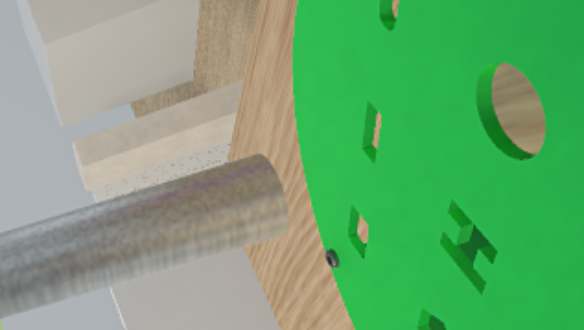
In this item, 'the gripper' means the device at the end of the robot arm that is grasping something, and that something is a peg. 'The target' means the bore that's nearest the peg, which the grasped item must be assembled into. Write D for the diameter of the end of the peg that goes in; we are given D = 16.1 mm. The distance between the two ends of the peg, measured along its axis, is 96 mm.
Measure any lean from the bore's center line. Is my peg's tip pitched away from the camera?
Yes.

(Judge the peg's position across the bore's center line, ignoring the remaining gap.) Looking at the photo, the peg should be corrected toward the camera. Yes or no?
No

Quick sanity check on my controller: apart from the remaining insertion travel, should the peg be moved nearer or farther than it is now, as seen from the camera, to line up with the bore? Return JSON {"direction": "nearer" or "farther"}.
{"direction": "farther"}

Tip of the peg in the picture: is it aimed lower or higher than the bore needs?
lower
